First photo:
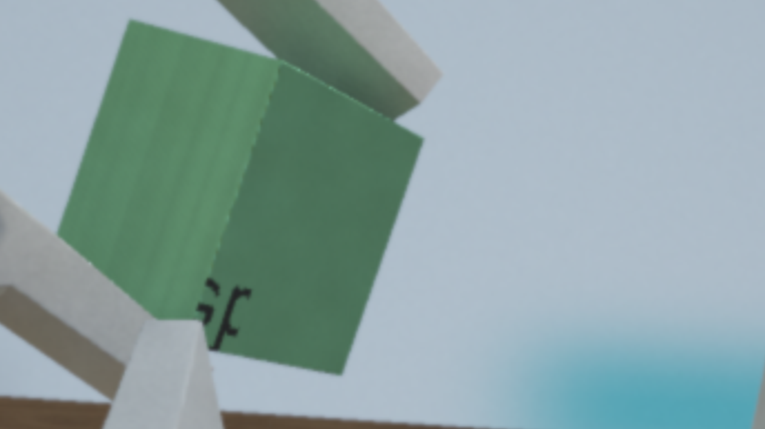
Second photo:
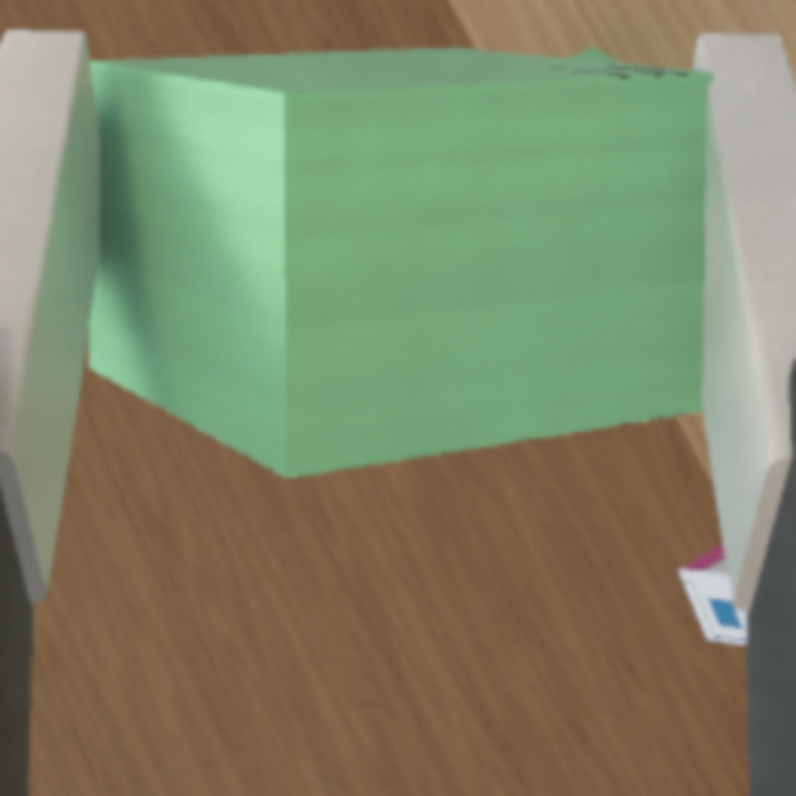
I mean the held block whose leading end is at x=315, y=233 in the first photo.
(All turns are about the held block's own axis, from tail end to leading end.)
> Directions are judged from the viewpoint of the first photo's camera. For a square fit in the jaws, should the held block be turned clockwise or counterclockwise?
Clockwise
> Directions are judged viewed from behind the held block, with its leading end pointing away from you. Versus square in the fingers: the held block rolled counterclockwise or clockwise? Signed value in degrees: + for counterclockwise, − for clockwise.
-30
